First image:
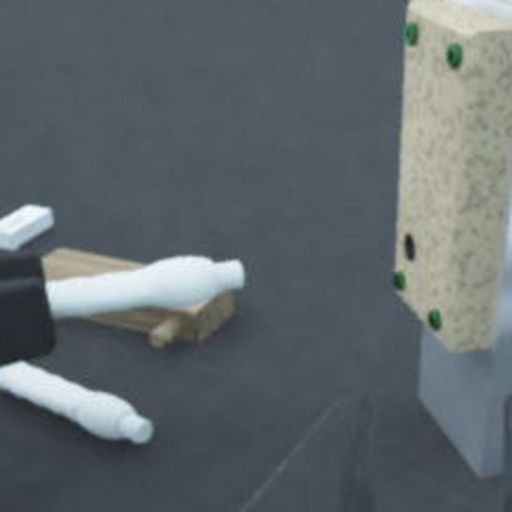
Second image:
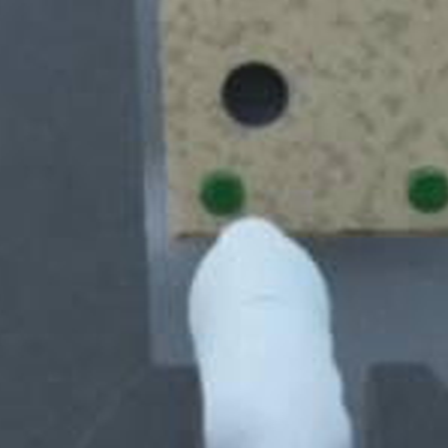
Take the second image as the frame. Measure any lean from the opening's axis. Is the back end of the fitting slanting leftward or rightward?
It slants rightward.
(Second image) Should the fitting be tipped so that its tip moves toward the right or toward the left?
Its tip should move toward the right.
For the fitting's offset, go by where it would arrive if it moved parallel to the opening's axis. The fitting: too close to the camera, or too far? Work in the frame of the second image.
Too far
